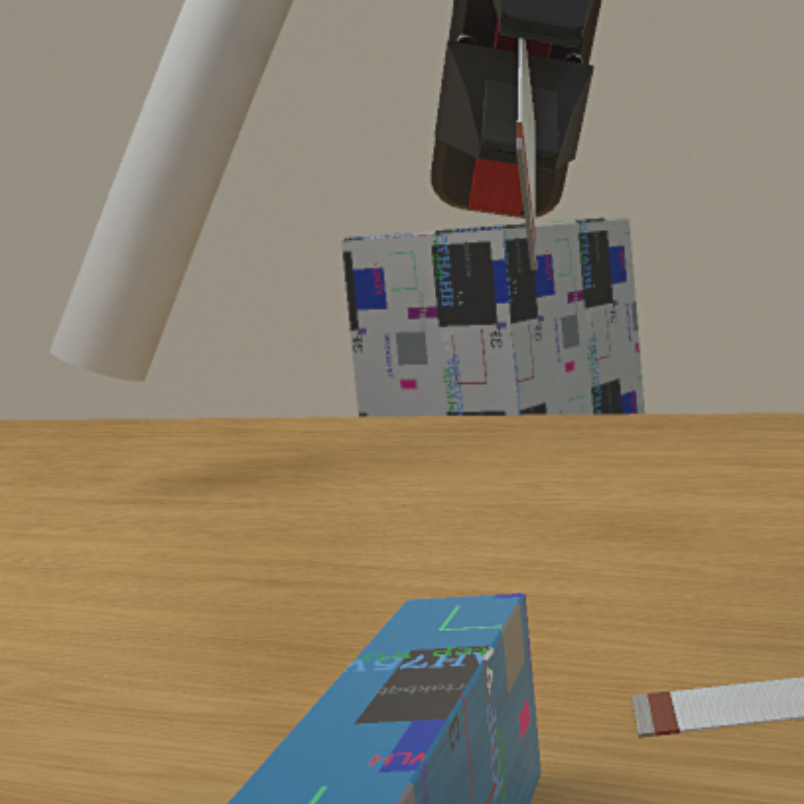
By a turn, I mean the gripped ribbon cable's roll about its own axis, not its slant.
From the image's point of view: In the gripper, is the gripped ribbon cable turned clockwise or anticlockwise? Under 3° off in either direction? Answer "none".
Anticlockwise
